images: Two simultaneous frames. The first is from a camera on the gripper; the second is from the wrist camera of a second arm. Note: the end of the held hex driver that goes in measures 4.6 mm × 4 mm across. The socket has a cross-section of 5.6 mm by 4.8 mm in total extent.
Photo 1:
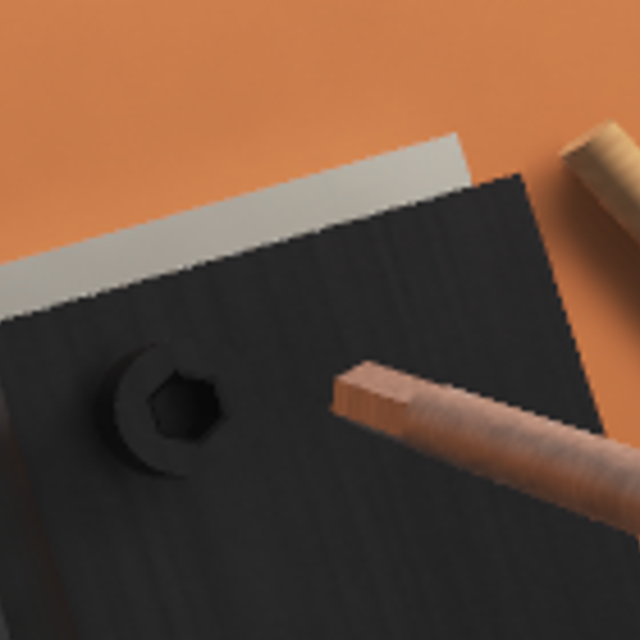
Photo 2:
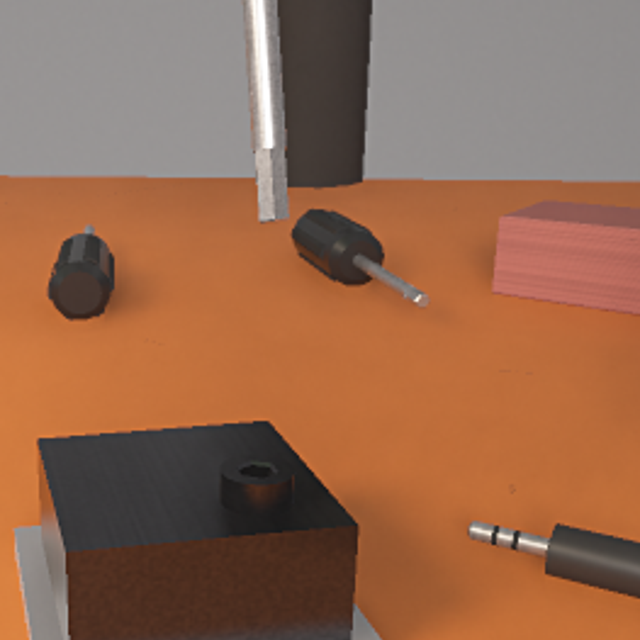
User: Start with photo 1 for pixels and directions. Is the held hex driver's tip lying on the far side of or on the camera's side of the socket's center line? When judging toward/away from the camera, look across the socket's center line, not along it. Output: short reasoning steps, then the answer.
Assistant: Photo 1: tip at [362, 393], socket at [189, 406]
Photo 2: tip at [274, 221], socket at [257, 469]
Let g be the gap along the axis, d the offset away from photo 1's camera, and s the offset downward in photo 1
s ≈ 0.9 mm
In photo 1 it looks 10.4 mm out along the axis: 0.32 g + 0.95 d = 10.4
In photo 2 it looks 34.8 mm out along the axis: 0.91 g - 0.07 d + 0.4 s = 34.8
Solving: g = 37.7 mm, d = -1.8 mm
Answer: Camera's side
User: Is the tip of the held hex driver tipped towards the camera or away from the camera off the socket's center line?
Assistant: Towards
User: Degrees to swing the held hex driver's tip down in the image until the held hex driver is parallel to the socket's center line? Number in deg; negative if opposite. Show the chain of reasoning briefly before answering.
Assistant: Tip at [362, 393]
20 mm back along its center line: [520, 450]
If it were straight, that would be at [494, 375]
The difference has a component of 77.6 px down in the image
At about 15.96 px/mm, that's 77.6 / 15.96 = 4.9 mm
Its rear end leans asin(4.9 / 20) = 14° that way, so its tip points up in the image
Answer: 14
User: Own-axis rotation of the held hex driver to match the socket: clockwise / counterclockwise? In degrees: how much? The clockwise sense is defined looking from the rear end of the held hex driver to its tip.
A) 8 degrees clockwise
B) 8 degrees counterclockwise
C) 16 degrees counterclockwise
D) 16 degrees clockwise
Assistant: C
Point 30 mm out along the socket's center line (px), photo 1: [339, 384]
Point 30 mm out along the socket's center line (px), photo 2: [262, 276]
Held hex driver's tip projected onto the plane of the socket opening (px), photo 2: [266, 466]
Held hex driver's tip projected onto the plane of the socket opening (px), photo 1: [170, 420]
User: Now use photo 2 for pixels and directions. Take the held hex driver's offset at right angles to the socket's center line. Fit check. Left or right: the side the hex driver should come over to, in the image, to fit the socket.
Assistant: Left
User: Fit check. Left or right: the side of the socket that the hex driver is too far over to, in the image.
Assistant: Right
